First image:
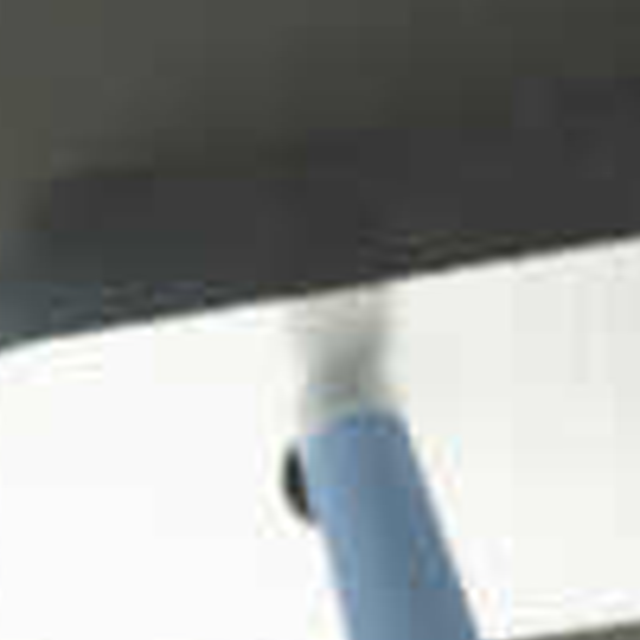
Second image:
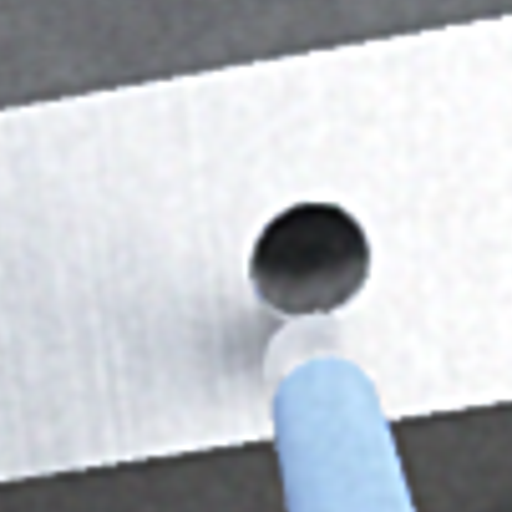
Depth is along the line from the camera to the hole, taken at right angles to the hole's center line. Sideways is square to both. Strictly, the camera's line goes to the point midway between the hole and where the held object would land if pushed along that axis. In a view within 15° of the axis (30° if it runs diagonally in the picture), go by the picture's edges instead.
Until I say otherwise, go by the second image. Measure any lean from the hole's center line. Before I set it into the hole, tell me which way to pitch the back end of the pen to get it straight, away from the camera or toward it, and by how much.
Away from the camera by 2°
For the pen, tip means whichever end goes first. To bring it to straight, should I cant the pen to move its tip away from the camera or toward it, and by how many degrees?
Tip toward the camera, 2°
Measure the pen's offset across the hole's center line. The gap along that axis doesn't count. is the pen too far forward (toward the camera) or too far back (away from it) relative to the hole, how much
too far back, 6 mm
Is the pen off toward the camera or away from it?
away
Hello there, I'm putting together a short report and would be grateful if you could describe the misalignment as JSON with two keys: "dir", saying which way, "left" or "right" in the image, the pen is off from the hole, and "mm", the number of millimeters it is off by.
{"dir": "left", "mm": 2}
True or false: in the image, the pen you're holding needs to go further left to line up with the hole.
False
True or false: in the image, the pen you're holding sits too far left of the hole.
True
